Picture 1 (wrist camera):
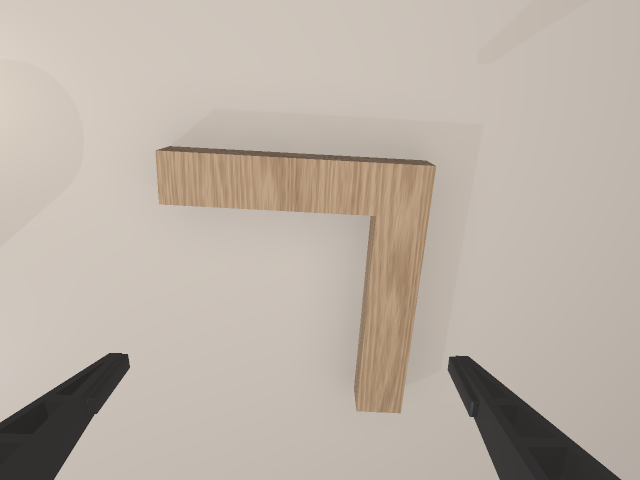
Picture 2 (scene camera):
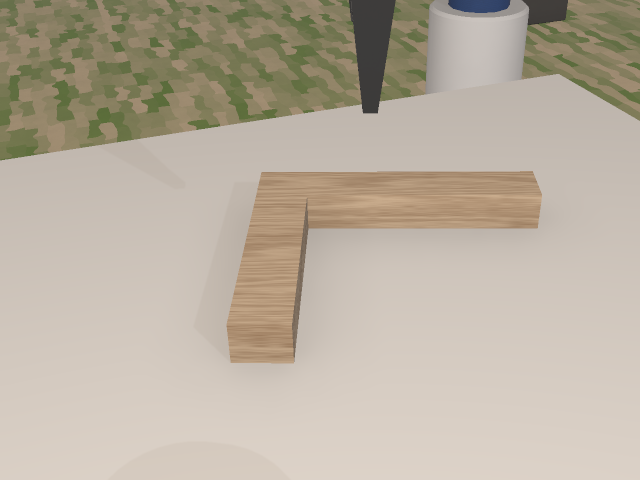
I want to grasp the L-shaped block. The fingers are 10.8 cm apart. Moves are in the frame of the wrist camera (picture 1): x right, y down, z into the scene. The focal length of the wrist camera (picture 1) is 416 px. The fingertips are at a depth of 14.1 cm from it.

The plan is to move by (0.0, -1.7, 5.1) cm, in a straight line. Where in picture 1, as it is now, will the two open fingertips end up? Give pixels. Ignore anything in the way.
(180, 291) and (414, 293)

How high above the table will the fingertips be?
5.5 cm

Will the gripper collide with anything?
No
